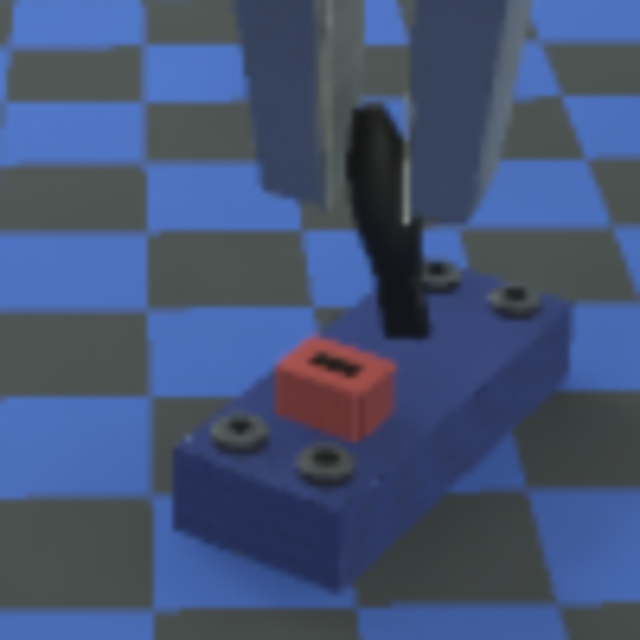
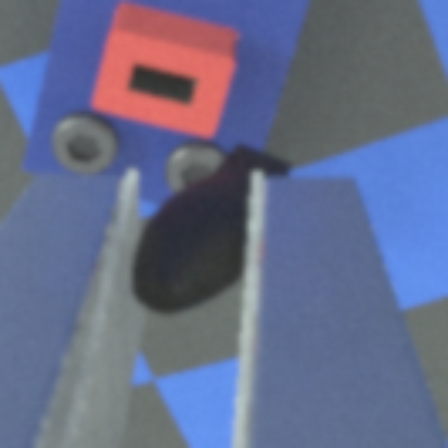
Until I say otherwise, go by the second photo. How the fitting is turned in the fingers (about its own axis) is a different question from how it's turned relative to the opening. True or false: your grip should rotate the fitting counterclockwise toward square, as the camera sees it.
True

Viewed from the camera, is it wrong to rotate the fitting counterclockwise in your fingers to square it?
No

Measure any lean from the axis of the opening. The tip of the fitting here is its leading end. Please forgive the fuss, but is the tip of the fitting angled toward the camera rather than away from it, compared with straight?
No

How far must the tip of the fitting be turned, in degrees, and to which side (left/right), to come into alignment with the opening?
15 degrees, left

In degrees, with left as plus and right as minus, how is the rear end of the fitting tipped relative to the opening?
+15°

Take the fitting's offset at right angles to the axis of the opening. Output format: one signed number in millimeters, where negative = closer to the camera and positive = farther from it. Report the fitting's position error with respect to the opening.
2.5

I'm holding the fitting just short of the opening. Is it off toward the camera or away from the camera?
It's off away from the camera.

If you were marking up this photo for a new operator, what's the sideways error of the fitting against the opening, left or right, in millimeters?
Right, 9.5 mm

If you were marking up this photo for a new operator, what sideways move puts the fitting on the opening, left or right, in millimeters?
Left, 9.5 mm

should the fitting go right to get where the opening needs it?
no
